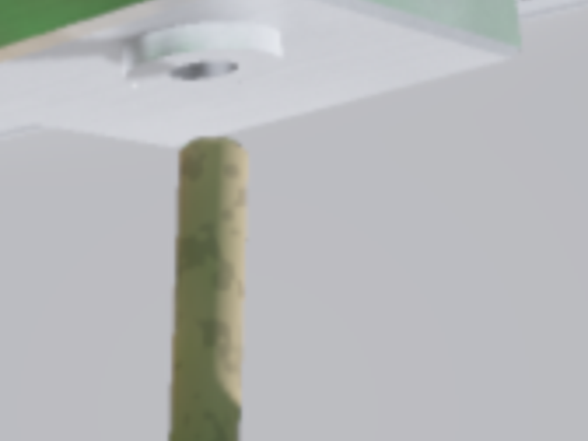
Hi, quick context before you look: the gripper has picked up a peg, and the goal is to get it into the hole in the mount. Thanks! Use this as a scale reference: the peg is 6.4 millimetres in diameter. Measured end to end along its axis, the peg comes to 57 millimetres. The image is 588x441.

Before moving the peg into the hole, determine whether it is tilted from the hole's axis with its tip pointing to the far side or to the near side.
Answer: Far side
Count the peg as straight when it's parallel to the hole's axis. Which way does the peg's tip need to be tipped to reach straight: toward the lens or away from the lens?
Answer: Toward the lens, by 7°.
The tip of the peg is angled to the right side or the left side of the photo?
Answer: It is angled to the right side.
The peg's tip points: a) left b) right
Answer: b
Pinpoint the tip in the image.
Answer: (213, 143)
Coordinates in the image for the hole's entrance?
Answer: (203, 70)
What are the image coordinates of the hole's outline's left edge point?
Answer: (167, 74)
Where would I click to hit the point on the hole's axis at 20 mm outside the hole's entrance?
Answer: (226, 281)
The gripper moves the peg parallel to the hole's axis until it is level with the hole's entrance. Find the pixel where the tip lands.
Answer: (205, 63)
